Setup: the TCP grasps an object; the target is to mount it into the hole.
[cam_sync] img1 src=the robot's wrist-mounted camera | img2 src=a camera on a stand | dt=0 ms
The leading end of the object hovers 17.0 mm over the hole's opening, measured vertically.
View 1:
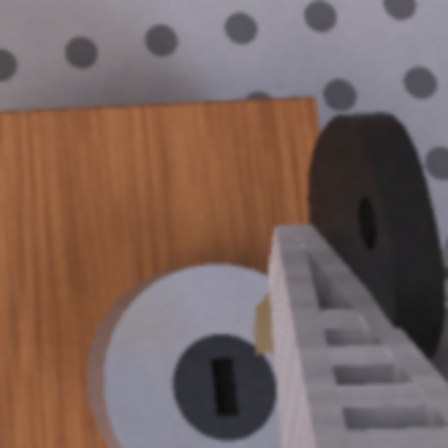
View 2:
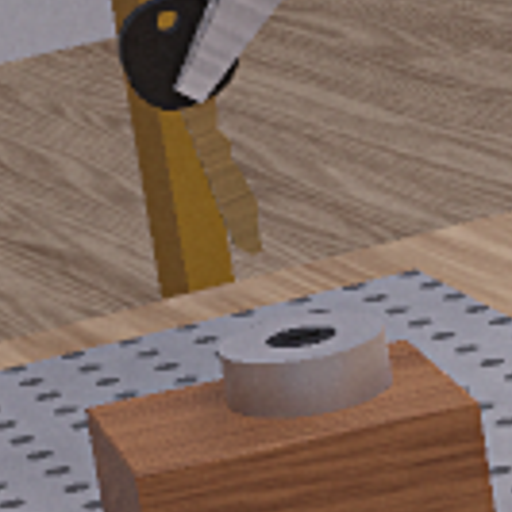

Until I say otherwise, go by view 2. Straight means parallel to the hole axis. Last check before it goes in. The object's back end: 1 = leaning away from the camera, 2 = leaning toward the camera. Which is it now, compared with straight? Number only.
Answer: 2
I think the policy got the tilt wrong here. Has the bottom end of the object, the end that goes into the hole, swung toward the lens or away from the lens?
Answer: away
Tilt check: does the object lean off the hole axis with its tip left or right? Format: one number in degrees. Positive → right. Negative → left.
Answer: 11
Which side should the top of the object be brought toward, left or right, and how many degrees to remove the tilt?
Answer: Right, 11°
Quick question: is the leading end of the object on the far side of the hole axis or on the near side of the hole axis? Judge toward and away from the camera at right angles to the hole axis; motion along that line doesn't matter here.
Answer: near side
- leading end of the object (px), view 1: (266, 344)
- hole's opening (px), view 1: (224, 386)
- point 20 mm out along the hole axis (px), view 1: (284, 397)
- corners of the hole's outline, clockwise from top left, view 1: (210, 358), (232, 357), (239, 416), (216, 417)
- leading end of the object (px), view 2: (256, 251)
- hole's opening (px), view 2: (301, 337)
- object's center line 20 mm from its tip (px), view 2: (217, 151)
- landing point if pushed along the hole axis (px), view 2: (271, 343)
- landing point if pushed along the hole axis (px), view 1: (218, 341)
